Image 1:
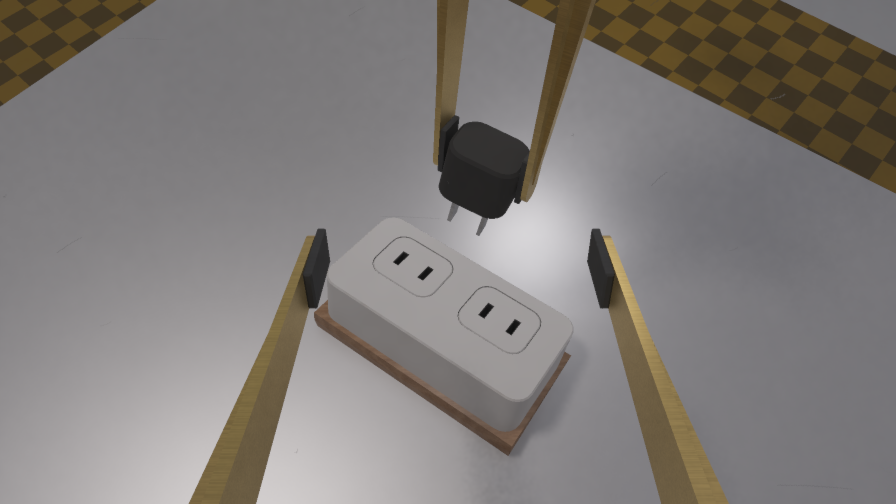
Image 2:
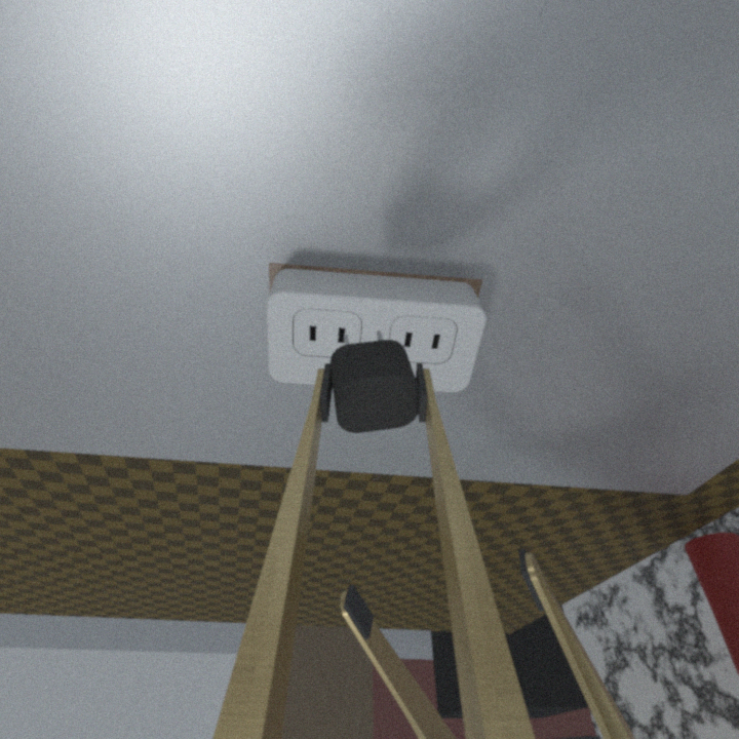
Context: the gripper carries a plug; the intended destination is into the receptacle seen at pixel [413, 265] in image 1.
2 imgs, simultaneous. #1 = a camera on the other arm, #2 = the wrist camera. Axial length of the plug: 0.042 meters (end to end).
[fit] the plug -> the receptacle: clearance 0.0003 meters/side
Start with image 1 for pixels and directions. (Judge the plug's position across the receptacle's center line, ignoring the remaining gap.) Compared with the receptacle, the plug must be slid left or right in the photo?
Left
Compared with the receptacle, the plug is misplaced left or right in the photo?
Right
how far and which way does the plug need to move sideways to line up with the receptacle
19 mm left
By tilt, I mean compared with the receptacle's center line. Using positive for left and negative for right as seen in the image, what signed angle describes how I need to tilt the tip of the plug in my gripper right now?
-5°
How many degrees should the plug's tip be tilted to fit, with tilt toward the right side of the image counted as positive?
5°
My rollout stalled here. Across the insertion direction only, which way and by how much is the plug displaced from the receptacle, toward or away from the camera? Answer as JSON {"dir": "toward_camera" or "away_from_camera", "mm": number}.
{"dir": "away_from_camera", "mm": 5}
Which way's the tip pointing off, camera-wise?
Away from the camera.
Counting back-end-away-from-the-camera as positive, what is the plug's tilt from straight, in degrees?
-3 degrees
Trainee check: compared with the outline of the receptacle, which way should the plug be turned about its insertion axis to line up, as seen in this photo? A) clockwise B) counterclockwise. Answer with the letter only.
A
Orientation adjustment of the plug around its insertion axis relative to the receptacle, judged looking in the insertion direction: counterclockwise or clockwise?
clockwise
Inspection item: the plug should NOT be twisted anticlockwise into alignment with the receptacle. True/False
True
